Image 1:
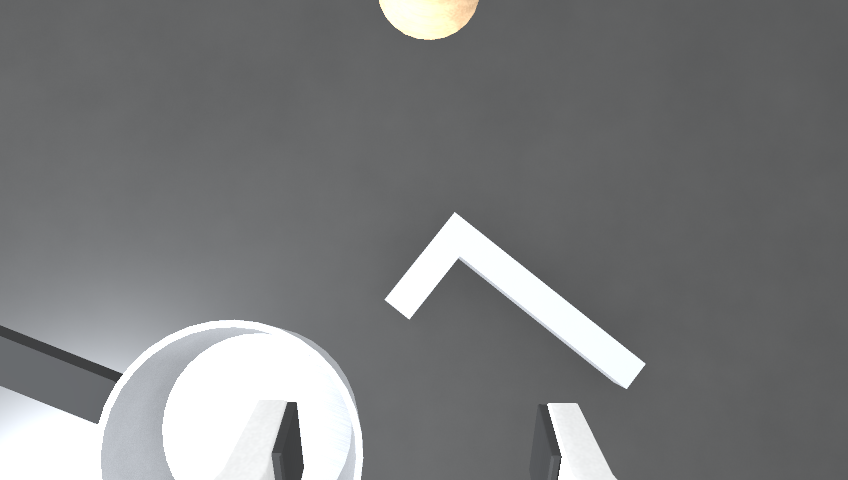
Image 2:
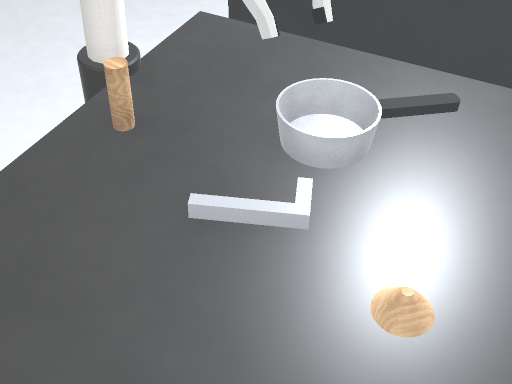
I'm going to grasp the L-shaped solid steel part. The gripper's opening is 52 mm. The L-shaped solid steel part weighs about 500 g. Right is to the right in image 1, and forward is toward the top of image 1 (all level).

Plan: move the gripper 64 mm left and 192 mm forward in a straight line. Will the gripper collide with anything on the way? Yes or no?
No
